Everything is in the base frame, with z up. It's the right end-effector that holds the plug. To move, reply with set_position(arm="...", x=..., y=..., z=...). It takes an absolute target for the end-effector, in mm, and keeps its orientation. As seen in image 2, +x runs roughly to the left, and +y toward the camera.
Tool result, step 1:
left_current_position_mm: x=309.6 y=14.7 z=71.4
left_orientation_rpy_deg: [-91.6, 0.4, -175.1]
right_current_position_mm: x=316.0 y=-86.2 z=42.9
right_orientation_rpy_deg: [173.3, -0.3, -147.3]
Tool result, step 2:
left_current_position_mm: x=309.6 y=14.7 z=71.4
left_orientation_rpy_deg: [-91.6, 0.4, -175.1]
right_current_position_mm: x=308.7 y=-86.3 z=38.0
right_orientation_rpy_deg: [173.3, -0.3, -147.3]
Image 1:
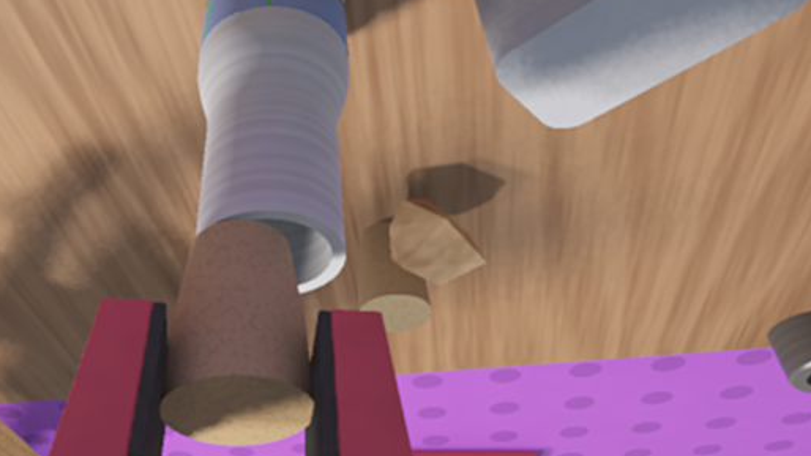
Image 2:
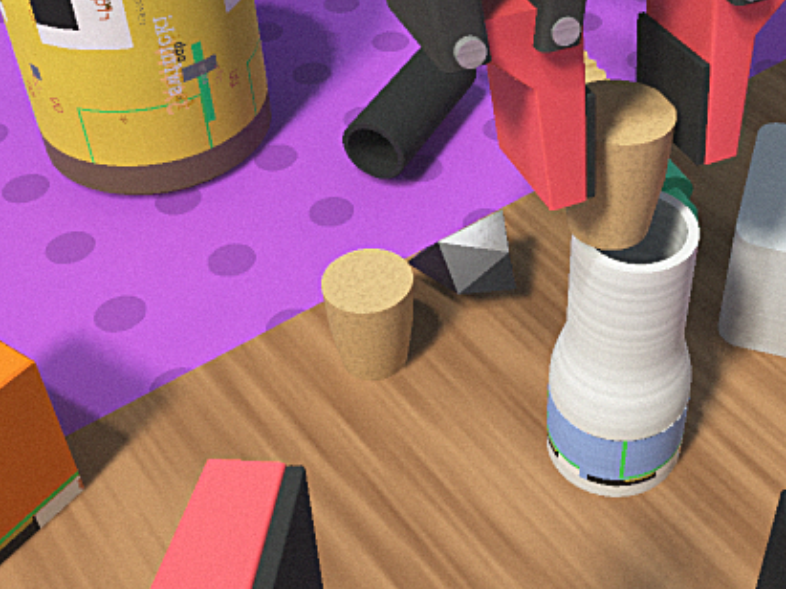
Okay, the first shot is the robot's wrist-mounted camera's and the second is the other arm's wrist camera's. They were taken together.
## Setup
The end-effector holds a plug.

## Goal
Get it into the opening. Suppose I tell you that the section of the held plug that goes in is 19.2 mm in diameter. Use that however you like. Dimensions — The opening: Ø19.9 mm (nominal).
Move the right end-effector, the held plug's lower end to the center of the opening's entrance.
set_position(arm="right", x=303.4, y=-86.8, z=37.2)

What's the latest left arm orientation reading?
[-91.6, 0.4, -175.1]
